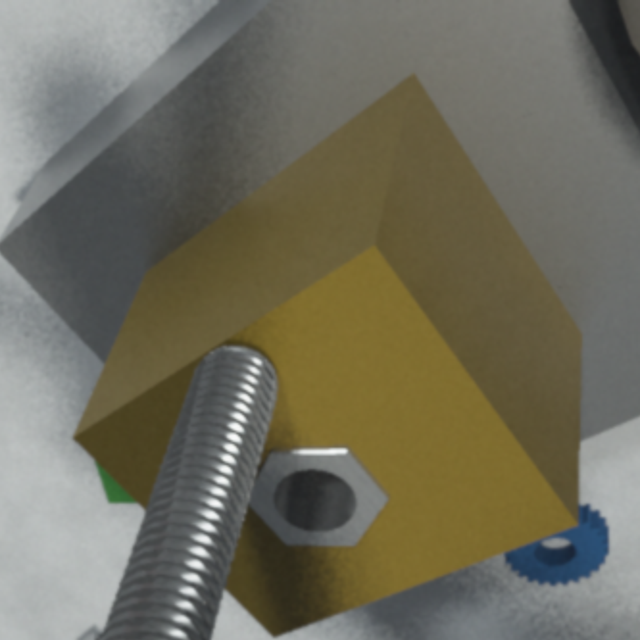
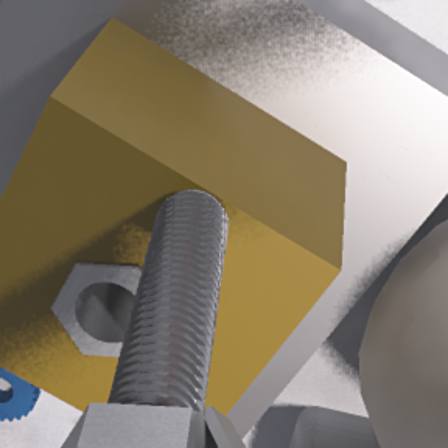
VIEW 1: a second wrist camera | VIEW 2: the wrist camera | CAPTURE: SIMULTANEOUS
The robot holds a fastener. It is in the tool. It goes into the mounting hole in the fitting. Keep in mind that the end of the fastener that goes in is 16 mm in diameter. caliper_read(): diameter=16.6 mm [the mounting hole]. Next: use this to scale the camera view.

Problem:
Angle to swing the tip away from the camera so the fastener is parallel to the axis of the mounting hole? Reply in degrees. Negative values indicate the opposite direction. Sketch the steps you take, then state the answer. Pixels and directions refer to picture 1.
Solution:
Tip at [236, 382]
50 mm back along its center line: [179, 563]
If it were straight, that would be at [174, 575]
The difference has a component of 12.7 px nearer to the camera
At about 4.35 px/mm, that's 12.7 / 4.35 = 2.9 mm
Its tail end leans asin(2.9 / 50) = 3° that way, so its tip points further from the camera
Final answer: -3

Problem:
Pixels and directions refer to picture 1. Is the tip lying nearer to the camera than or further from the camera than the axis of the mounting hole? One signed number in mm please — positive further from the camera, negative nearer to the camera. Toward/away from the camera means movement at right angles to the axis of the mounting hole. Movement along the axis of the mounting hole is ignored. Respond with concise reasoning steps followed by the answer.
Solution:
Picture 1: tip at [236, 382], mounting hole at [314, 501]
Picture 2: tip at [192, 222], mounting hole at [108, 313]
Let g be the gap along the axis, d the offset away from picture 1's camera, and s the offset to the right in picture 1
s ≈ -20.4 mm
In picture 1 it looks -18.5 mm out along the axis: 0.68 g + 0.74 d + 0.05 s = -18.5
In picture 2 it looks 9.1 mm across the axis (right is positive): -0.84 d + 0.55 s = 9.1
Solving: g = 0.6 mm, d = -24.2 mm
Final answer: -24.2

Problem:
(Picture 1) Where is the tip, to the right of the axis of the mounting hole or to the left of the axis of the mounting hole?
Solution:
Left

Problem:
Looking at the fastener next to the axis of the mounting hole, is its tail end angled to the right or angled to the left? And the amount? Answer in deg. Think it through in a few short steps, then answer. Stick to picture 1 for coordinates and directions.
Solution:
Tip at [236, 382]
50 mm back along its center line: [179, 563]
If it were straight, that would be at [174, 575]
The difference has a component of 3.1 px to the right
At about 6.38 px/mm, that's 3.1 / 6.38 = 0.5 mm
Its tail end leans asin(0.5 / 50) = 1° that way, so its tip points to the left
Final answer: 1° right

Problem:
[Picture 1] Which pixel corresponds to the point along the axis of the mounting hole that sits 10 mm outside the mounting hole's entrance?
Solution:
[306, 535]

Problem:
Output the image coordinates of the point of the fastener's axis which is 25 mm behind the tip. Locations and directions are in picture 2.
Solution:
[181, 276]

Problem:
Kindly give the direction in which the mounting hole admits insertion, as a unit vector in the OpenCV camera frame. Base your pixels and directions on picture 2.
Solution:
[0.20, -0.59, 0.78]

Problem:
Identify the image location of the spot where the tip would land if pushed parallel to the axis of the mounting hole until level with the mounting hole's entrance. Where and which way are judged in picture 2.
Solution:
[192, 221]

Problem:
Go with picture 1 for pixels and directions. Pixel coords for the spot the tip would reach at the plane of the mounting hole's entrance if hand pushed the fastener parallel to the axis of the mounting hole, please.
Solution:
[237, 380]
